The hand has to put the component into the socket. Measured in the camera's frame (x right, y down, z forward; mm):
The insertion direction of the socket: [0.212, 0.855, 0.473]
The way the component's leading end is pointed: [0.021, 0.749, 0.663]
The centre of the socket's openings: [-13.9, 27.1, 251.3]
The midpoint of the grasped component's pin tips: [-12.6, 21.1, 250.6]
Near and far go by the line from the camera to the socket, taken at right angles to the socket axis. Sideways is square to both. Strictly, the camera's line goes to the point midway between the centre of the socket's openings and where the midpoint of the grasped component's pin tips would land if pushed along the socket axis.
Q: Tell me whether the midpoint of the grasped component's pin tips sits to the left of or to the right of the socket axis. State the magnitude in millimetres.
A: Right, 2.9 mm

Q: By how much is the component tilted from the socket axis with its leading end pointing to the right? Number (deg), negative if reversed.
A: -7.9

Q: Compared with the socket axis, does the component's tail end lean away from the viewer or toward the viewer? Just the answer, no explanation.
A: Toward

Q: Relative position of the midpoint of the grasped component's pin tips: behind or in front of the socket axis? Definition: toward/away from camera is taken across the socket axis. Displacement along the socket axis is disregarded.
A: Behind
